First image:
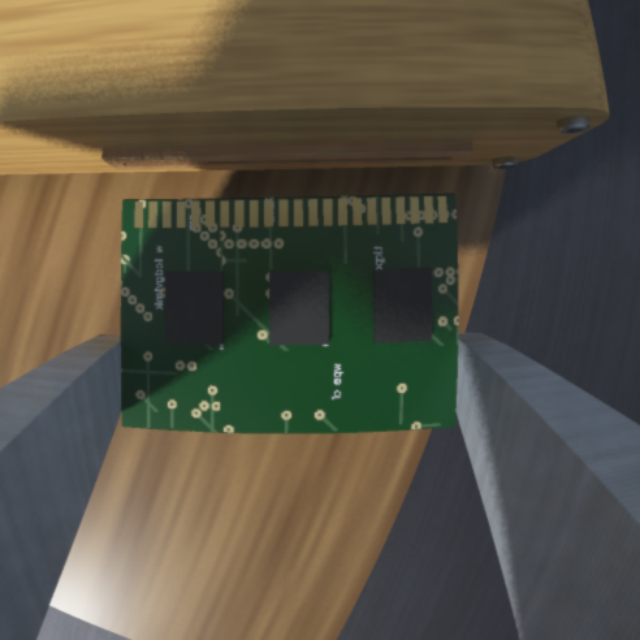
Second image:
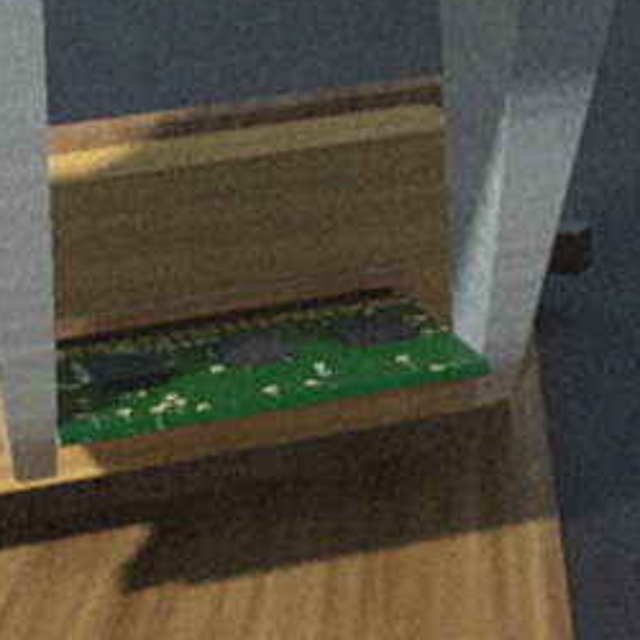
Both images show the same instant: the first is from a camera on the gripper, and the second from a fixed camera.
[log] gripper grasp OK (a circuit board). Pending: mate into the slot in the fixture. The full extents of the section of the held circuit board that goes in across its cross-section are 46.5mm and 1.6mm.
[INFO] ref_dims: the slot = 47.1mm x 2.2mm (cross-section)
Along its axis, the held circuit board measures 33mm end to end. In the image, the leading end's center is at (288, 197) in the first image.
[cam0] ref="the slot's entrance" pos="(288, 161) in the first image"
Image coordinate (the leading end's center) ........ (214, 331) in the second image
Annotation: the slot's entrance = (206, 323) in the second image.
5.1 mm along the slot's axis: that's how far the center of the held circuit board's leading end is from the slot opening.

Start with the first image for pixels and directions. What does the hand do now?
It's lined up and straight, so guide it straight in.
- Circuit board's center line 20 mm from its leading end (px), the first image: (289, 344)
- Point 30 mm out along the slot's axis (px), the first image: (288, 379)
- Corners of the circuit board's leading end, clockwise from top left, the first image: (124, 199), (452, 193), (449, 194), (128, 200)
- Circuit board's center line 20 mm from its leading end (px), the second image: (253, 373)
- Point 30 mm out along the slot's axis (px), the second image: (263, 386)
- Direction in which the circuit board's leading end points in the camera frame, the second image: [-0.29, -0.11, 0.95]
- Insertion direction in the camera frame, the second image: [-0.29, -0.11, 0.95]
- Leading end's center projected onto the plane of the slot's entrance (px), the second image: (206, 322)
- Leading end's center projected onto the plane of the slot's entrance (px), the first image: (288, 161)
